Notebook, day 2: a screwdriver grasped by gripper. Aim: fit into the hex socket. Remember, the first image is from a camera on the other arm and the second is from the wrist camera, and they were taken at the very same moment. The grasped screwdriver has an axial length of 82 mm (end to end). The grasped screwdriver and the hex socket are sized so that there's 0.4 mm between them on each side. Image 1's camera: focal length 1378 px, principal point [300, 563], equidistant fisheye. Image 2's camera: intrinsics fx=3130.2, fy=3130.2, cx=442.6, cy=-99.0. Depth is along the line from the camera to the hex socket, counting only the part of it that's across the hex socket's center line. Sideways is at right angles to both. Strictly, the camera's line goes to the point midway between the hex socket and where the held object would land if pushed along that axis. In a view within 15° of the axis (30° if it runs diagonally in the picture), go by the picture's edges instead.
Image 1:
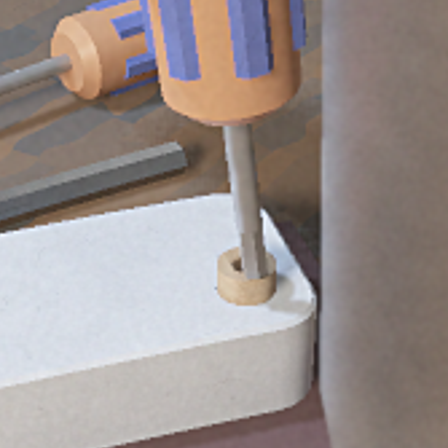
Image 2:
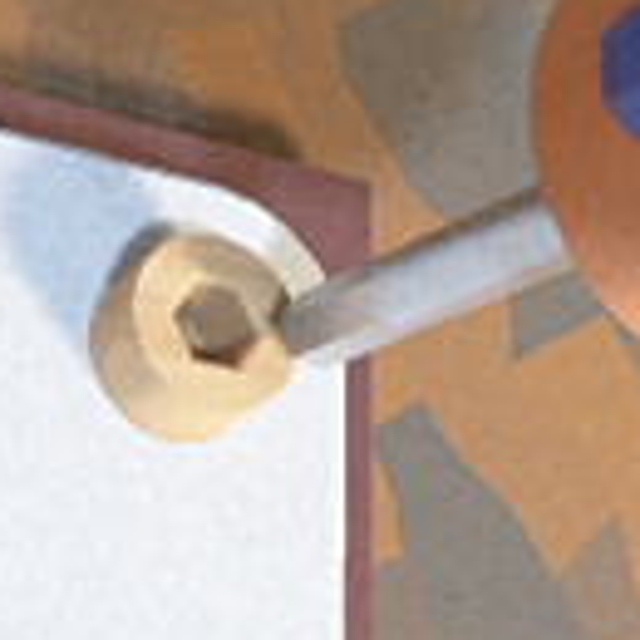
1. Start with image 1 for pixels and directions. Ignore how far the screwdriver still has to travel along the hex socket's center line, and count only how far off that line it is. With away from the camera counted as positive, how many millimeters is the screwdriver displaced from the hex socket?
-5 mm
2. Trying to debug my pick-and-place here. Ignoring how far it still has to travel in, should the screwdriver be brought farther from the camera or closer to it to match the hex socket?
Farther
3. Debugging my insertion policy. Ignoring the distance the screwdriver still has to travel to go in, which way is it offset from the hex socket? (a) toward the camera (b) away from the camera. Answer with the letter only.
a
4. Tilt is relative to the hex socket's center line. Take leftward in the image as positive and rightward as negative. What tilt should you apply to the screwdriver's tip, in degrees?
7°
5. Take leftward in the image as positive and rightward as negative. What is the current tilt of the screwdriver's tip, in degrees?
-7°
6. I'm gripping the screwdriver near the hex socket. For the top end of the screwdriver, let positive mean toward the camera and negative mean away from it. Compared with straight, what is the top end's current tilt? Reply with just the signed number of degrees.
2
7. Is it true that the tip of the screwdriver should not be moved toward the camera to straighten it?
No
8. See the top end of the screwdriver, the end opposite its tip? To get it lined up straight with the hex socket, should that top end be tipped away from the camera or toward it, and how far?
Away from the camera, 2 degrees.
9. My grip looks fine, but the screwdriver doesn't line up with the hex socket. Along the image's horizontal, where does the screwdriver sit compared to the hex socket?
To the right of it.
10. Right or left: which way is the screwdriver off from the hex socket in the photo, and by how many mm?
Right, 1 mm
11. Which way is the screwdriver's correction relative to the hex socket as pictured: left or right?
Left
